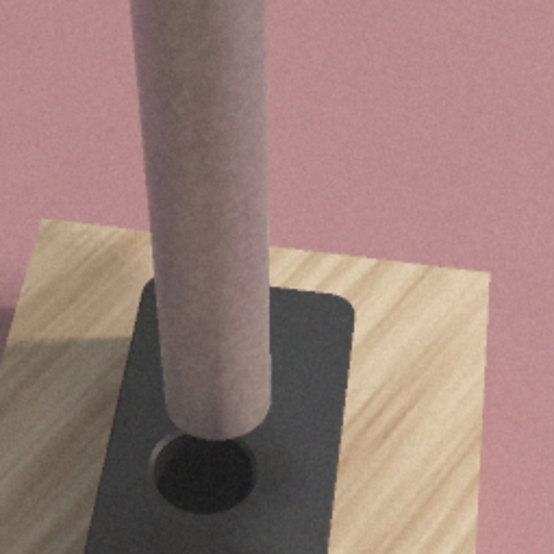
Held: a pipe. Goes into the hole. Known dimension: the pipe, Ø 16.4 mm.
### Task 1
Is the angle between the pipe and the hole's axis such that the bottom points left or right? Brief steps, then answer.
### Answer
Bottom at (217, 400)
50 mm back along its center line: (205, 138)
If it were straight, that would be at (231, 161)
The difference has a component of 28.0 px left
At about 7.75 px/mm, that's 28.0 / 7.75 = 3.6 mm
Its rear end leans asin(3.6 / 50) = 4° that way, so its bottom points right
=> right
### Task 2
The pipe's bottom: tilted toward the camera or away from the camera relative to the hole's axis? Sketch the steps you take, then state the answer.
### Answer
If it were straight, the pipe would be seen about 38° from end-on
It's seen about 43° from end-on
Its rear end leans 43 - 38 = 5° away from the camera, so its bottom points toward the camera
=> toward
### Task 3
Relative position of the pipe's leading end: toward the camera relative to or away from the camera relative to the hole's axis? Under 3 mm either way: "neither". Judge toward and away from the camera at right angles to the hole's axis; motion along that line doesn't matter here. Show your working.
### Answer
Bottom at (217, 400), hole at (202, 469)
Gap along the axis ≈ 18.1 mm
Pushed straight in, it lands at (213, 467)
Its miss has a component of 2.6 px away from the camera
Scale that way ≈ 4.91 px/mm
Offset = 2.6 / 4.91 = 0.5 mm
=> neither
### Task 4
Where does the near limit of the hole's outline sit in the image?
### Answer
(200, 510)
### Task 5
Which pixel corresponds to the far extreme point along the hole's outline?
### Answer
(205, 429)
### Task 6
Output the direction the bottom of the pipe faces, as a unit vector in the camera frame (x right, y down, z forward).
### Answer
[0.06, 0.62, 0.78]
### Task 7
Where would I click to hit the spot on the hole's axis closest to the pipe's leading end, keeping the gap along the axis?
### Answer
(206, 402)
